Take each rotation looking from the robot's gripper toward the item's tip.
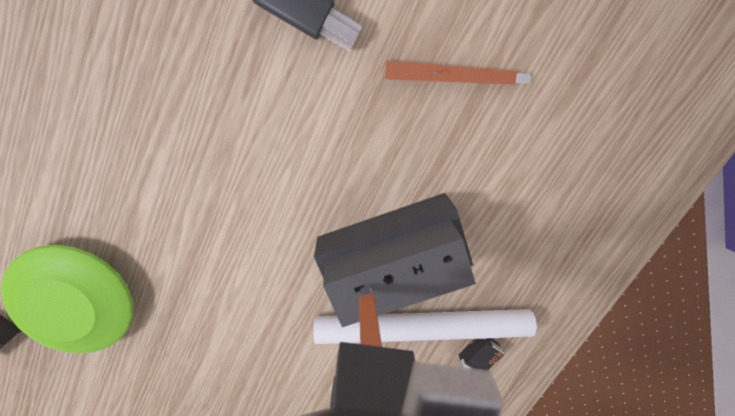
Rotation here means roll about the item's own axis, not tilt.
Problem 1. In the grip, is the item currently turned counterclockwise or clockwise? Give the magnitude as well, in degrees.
25° counterclockwise
